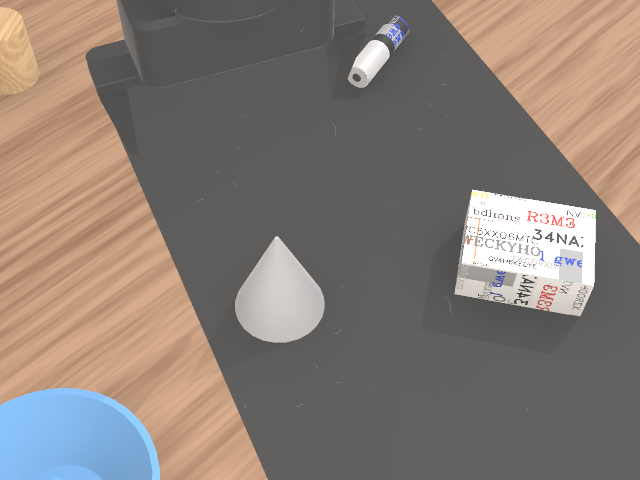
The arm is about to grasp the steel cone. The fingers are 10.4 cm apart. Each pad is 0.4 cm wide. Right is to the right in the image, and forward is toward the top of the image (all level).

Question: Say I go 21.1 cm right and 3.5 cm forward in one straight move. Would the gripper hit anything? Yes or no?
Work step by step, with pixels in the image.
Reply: Path of the gripper's tip: [237, 124] to [633, 81]
Height above the table: 10.4 cm to 10.4 cm
Nothing is in the way.
Answer: No
